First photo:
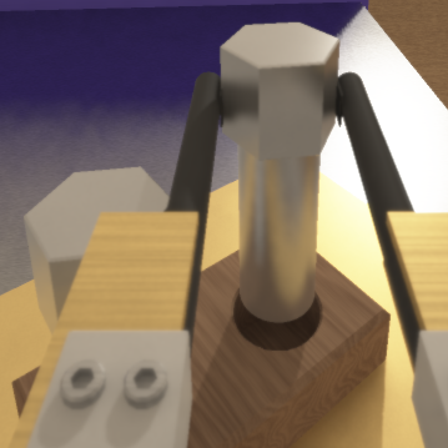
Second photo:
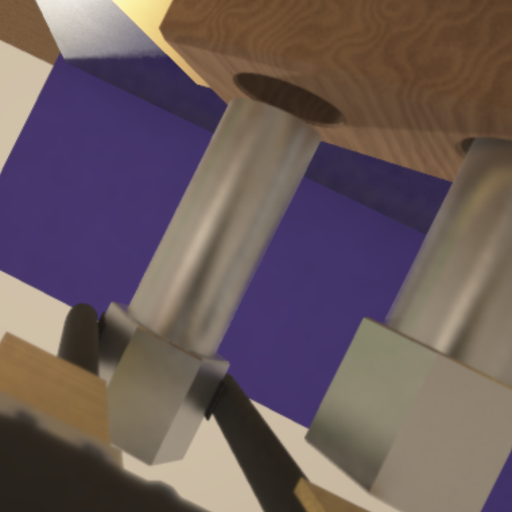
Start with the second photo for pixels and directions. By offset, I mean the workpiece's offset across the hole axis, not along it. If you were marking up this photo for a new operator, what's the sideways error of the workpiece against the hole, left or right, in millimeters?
Left, 0.8 mm
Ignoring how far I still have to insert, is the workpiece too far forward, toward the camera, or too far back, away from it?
It's too far back.
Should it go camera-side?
Yes.
